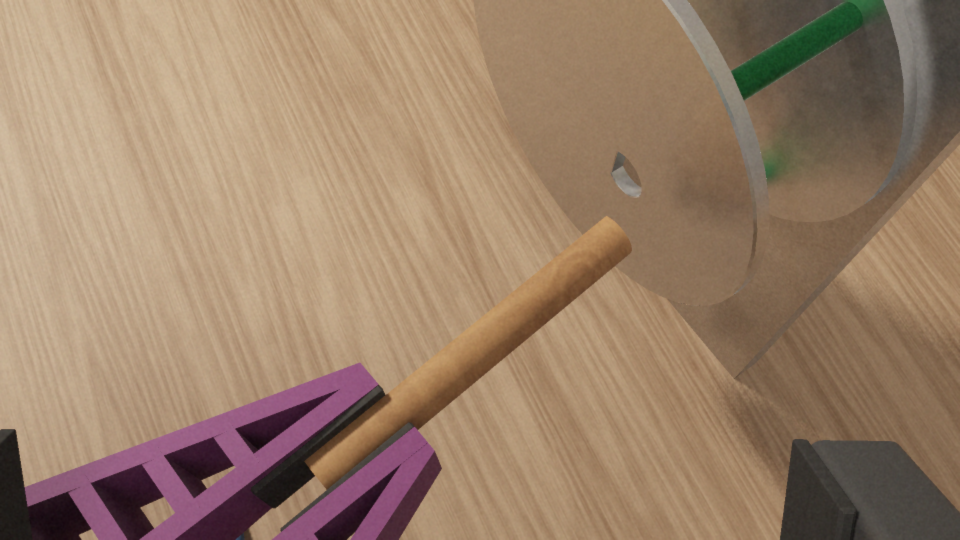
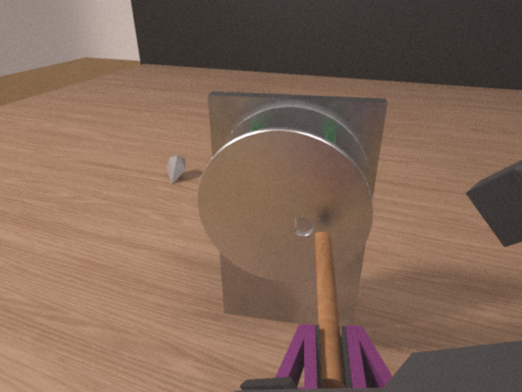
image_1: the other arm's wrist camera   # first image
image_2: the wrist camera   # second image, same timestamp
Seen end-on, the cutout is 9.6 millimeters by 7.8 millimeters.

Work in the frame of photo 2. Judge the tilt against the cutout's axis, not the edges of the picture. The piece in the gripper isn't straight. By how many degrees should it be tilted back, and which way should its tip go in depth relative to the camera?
3°, tip away from the camera
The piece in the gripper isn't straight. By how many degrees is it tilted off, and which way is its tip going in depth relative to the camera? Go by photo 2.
3°, tip toward the camera
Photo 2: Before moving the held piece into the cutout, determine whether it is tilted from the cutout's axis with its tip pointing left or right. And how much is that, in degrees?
6 degrees left
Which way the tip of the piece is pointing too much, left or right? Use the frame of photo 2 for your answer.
It points too much to the left.
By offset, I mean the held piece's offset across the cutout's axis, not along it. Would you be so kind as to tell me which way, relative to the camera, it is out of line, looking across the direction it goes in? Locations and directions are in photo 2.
Toward the camera
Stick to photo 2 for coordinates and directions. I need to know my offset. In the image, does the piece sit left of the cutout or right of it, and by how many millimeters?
Right of it, 9 mm
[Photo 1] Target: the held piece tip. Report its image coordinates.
(614, 234)
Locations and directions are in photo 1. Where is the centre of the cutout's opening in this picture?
(623, 174)
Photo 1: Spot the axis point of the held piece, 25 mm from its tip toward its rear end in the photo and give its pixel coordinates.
(508, 321)
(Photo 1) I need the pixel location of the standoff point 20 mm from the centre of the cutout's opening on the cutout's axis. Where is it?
(536, 228)
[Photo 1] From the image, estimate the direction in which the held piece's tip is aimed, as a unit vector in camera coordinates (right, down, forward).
[0.76, -0.60, 0.24]
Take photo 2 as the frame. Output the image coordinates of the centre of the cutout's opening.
(302, 226)
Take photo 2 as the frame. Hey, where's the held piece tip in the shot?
(321, 239)
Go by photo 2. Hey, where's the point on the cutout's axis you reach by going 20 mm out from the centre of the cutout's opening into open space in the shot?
(297, 253)
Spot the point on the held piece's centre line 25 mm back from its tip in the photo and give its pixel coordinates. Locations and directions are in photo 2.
(323, 282)
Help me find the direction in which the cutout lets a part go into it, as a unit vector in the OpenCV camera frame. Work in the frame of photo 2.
[0.19, -0.48, 0.86]
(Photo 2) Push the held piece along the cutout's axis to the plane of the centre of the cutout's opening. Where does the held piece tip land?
(322, 227)
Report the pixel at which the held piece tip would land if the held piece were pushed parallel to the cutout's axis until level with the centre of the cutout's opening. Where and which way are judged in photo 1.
(654, 208)
